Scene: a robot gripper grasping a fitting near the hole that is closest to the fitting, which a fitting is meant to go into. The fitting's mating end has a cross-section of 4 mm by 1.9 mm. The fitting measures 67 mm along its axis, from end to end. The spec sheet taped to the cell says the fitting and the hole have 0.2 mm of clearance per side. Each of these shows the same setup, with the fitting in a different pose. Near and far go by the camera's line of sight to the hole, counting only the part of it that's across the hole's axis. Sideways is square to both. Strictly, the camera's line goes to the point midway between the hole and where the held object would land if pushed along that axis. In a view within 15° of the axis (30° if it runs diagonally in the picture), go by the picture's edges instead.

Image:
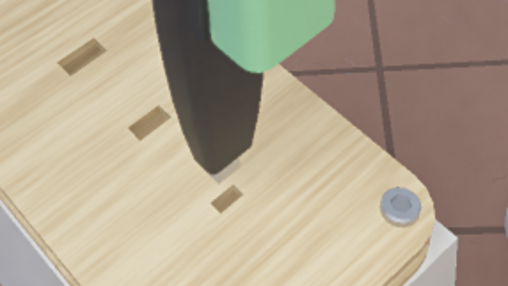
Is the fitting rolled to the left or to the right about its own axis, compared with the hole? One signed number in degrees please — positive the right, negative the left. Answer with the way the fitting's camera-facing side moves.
0
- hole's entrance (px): x=227, y=198
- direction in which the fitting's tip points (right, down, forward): [0.09, 0.71, 0.70]
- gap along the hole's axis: 7.0 mm

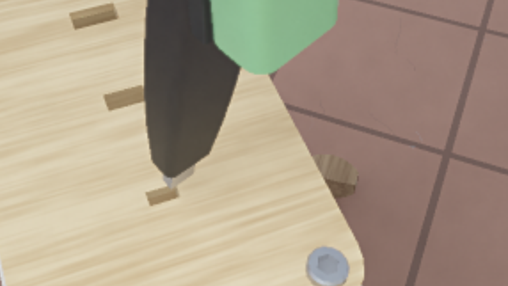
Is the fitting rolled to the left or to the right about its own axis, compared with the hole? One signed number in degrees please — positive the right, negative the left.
21
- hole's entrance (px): x=162, y=194
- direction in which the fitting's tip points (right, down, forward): [-0.07, 0.73, 0.68]
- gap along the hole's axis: 3.0 mm

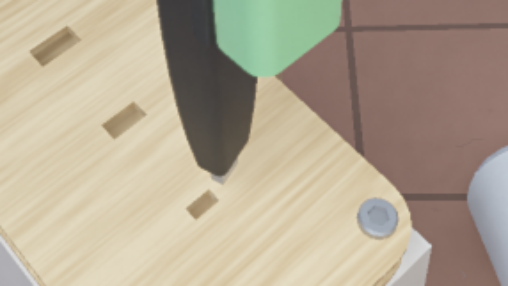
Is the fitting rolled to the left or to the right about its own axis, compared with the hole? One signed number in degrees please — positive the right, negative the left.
18
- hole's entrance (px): x=202, y=204
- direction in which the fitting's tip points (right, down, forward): [0.09, 0.71, 0.70]
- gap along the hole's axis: 5.1 mm

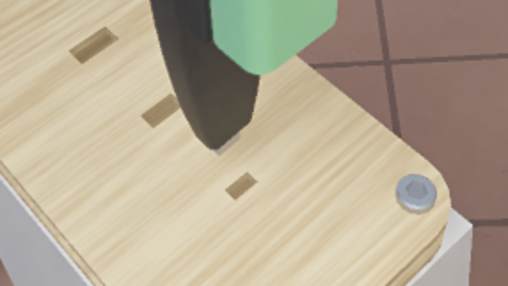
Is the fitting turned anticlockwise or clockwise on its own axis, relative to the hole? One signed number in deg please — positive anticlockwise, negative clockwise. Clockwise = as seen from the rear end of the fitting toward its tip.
0
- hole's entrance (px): x=241, y=185
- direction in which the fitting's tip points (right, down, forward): [0.10, 0.63, 0.77]
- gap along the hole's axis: 5.5 mm

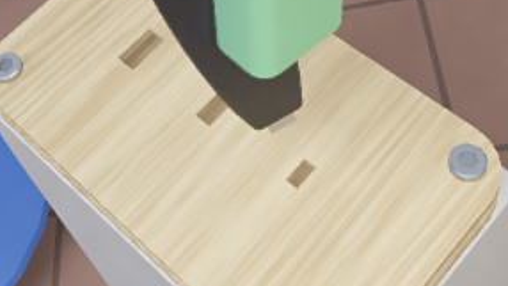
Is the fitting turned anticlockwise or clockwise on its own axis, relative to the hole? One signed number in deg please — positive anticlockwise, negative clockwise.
-22
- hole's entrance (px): x=300, y=173
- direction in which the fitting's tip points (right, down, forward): [0.30, 0.55, 0.78]
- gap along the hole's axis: 12.7 mm

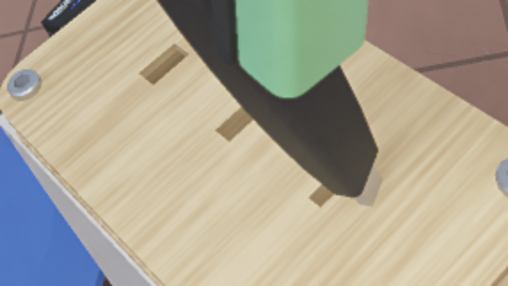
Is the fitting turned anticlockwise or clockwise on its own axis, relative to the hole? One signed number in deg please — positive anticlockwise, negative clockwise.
21
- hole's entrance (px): x=326, y=191
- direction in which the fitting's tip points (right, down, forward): [0.50, 0.68, 0.54]
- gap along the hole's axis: 0.5 mm

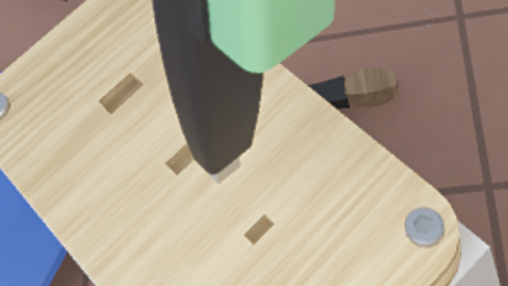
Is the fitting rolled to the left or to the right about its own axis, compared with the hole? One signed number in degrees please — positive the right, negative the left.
1
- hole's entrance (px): x=259, y=229
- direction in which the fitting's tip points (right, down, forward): [0.09, 0.71, 0.70]
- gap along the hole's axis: 17.3 mm

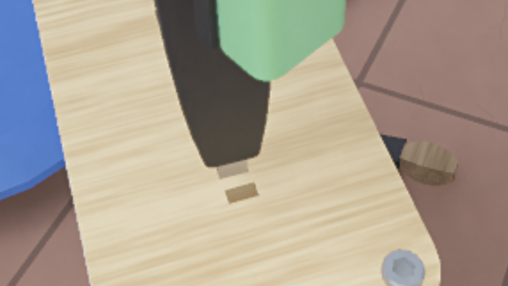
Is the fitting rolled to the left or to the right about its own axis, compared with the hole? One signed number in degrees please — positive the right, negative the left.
-2
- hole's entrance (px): x=241, y=192
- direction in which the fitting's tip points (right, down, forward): [0.11, 0.70, 0.70]
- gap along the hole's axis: 6.0 mm
